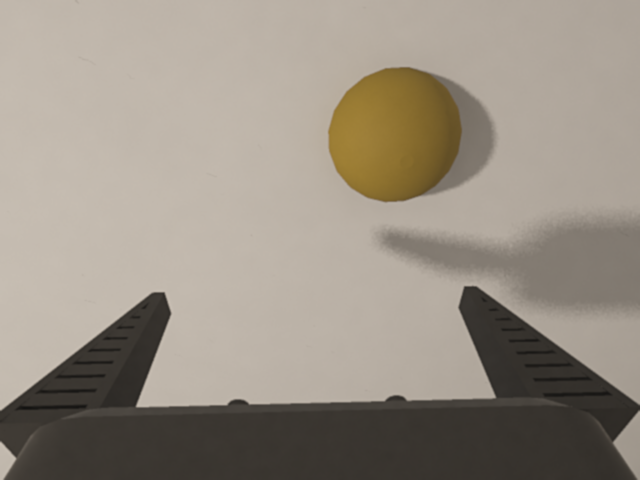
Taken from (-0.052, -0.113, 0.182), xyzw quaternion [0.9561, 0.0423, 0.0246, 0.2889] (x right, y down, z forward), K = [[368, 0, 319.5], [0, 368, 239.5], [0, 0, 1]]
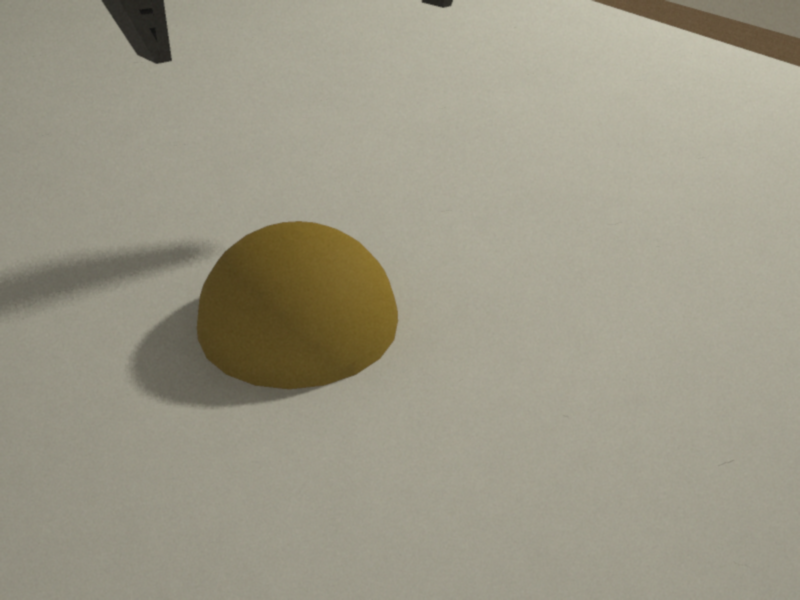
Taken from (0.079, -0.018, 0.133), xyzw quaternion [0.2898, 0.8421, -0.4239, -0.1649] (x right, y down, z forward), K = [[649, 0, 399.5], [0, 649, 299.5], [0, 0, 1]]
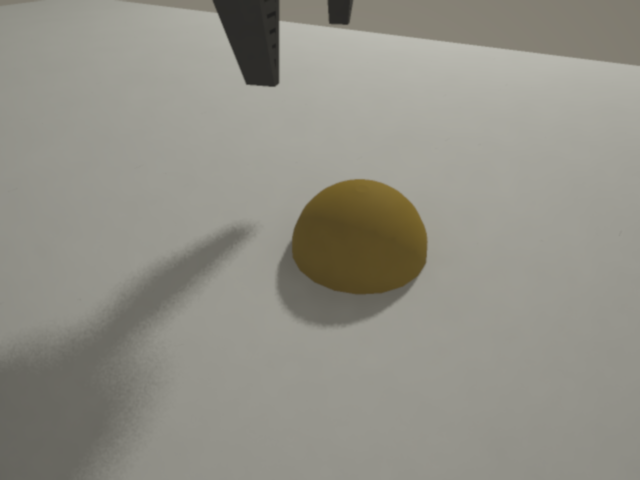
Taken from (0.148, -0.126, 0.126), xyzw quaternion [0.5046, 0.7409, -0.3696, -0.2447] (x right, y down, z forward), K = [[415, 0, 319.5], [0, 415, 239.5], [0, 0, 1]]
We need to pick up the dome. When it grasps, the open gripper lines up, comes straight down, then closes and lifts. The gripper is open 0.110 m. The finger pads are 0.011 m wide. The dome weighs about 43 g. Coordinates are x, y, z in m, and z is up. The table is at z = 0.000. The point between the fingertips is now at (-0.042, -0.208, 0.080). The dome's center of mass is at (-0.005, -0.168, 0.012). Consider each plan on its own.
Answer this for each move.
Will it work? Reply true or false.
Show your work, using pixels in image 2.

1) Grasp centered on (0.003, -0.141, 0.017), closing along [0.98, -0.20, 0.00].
Open fingertips: (117, 388) and (485, 284)
Their height above the table: 0.017 m
Way in: clear.
The fingers overlap it by 0.006 m from their tips.
They meet a corner or a slope.
That's too steep for friction to hold.
Answer: false

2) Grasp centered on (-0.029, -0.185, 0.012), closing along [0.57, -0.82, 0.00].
Open fingertips: (192, 222) and (482, 275)
Their height above the table: 0.012 m
Way in: clear.
The fingers overlap it by 0.011 m from their tips.
They meet a corner or a slope.
That's too steep for friction to hold.
Answer: false
